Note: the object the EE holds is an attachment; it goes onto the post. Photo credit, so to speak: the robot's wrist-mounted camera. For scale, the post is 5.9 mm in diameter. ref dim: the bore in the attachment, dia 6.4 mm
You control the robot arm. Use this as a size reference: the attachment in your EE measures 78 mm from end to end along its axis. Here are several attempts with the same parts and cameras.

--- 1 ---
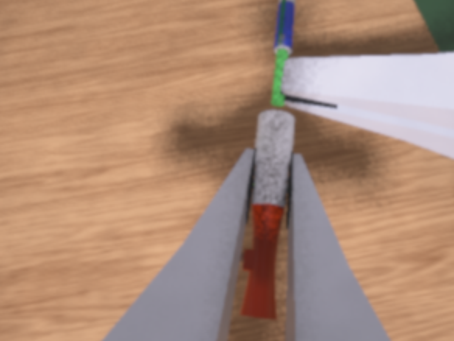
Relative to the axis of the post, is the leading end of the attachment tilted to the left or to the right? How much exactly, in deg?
0°
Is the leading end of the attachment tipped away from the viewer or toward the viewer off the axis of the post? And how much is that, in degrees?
0°

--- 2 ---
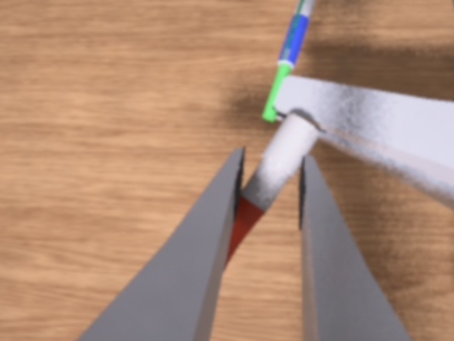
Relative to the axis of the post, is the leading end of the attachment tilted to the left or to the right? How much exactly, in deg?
16° right
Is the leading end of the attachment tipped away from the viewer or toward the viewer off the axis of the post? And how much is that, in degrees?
8° toward

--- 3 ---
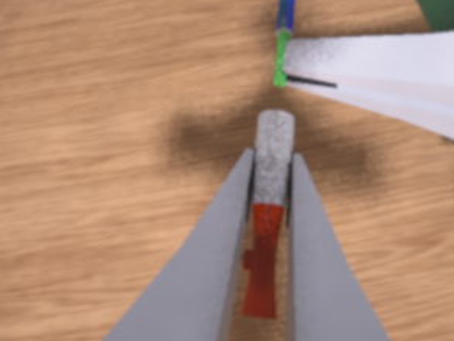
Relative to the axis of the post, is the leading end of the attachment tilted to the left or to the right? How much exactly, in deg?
0°
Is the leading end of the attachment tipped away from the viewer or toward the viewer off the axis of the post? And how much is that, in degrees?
0°

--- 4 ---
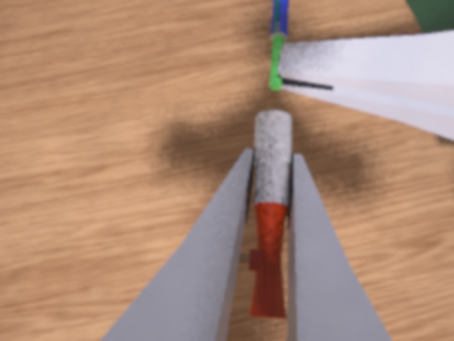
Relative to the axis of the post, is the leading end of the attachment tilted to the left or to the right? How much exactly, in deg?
2° left
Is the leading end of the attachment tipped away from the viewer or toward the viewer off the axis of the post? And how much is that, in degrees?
1° away
